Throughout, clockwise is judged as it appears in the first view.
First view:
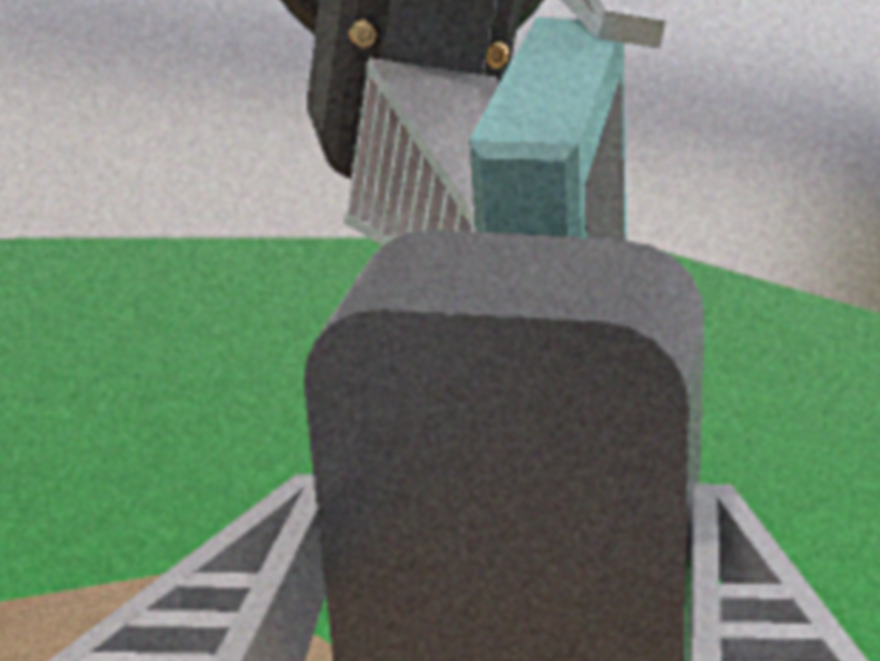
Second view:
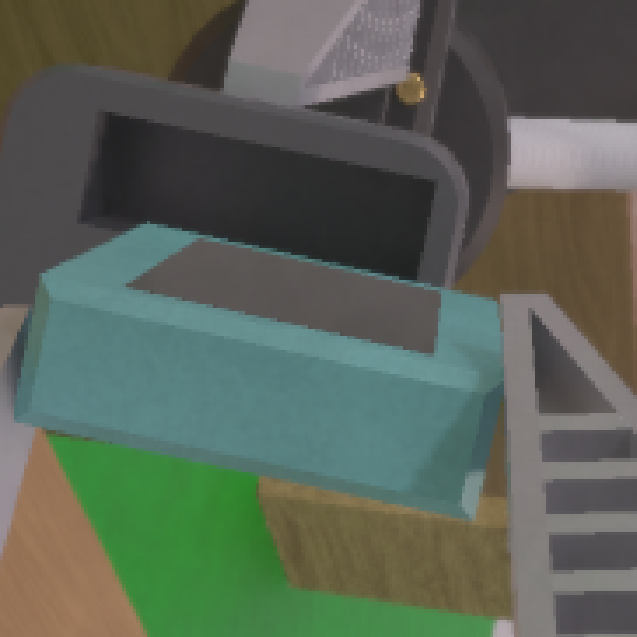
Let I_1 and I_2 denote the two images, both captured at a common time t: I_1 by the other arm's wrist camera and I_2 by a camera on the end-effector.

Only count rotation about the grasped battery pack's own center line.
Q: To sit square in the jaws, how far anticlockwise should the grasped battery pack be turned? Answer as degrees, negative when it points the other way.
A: -14
